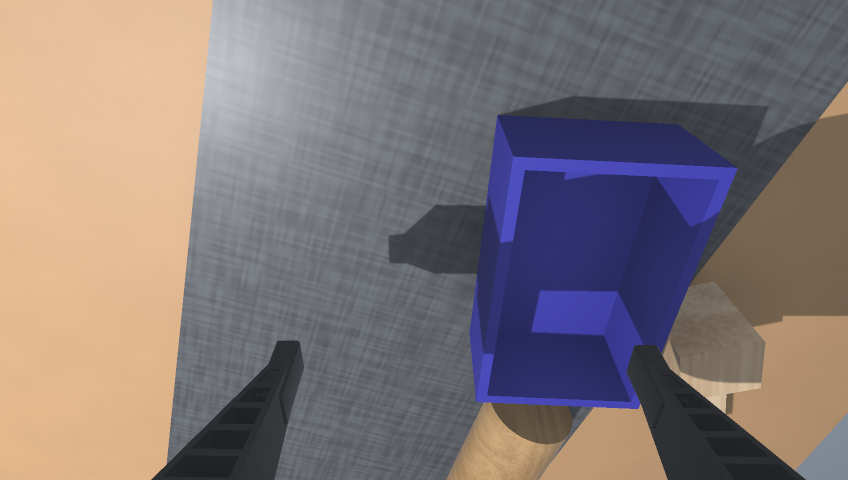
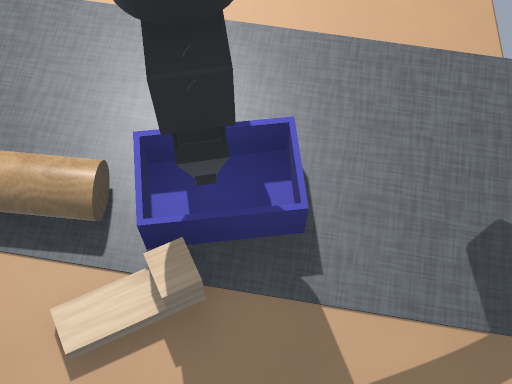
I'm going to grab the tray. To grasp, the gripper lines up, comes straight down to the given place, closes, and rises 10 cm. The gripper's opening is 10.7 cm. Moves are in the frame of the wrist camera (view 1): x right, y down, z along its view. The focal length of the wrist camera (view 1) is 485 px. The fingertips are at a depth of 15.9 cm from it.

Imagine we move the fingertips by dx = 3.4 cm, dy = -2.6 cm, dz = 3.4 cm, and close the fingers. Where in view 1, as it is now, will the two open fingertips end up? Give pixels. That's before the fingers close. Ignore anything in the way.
(408, 270) and (677, 273)

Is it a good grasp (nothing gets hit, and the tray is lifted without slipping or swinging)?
Yes.

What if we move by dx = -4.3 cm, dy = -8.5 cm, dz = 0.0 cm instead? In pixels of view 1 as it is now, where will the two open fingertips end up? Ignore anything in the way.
(171, 95) and (497, 97)

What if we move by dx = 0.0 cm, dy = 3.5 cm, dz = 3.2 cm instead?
(322, 424) and (595, 428)

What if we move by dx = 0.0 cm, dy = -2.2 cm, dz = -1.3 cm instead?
(293, 292) and (649, 297)
